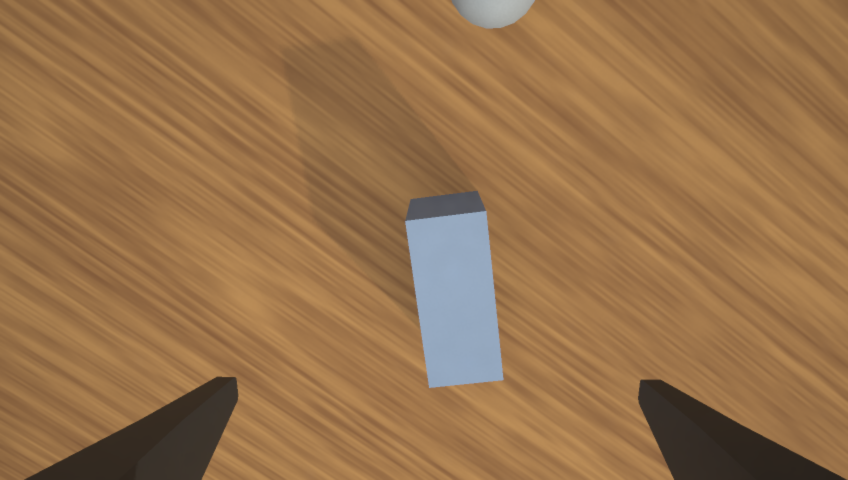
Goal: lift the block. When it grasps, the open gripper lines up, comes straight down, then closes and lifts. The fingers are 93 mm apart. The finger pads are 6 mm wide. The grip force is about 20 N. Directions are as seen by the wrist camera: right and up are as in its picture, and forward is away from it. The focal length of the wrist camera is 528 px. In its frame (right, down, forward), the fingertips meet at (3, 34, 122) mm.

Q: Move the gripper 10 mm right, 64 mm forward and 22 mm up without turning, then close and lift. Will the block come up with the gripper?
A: Yes

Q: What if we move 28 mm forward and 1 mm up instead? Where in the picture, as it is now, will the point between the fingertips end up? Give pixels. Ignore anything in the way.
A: (434, 356)

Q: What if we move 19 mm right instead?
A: (516, 389)
